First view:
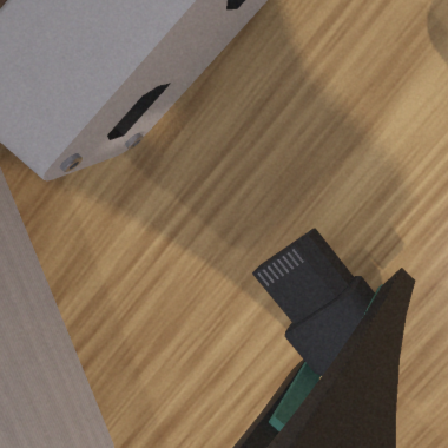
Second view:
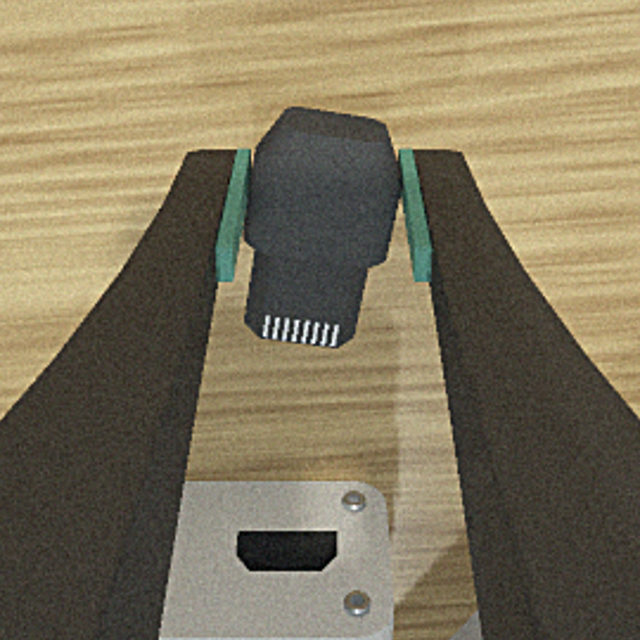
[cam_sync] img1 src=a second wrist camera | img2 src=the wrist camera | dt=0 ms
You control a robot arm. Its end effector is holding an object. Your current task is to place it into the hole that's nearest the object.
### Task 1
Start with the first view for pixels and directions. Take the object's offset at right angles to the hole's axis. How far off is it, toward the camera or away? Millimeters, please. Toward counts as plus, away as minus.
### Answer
-3.2 mm

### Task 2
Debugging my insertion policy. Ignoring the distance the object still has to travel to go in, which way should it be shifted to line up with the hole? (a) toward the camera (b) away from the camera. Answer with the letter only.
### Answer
a

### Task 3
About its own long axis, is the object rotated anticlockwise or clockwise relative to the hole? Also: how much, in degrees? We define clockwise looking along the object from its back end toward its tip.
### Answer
0°

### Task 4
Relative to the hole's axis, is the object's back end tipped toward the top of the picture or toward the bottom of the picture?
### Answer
Down

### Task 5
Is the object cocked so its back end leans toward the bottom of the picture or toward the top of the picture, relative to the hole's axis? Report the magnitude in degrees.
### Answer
8° down

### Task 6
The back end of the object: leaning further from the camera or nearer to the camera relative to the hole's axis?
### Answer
Further

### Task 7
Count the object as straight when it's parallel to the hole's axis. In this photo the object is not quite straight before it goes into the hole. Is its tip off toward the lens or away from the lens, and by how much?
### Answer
Toward the lens, 5°
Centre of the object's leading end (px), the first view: (280, 252)
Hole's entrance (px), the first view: (136, 112)
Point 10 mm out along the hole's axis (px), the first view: (173, 147)
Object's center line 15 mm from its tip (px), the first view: (323, 305)
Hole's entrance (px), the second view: (286, 550)
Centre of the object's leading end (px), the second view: (298, 328)
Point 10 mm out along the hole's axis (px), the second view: (285, 503)
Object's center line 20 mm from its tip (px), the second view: (321, 205)
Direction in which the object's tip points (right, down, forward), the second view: [-0.16, 0.89, 0.43]
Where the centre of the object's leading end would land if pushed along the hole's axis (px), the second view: (302, 539)
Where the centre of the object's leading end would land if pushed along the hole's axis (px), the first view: (135, 119)
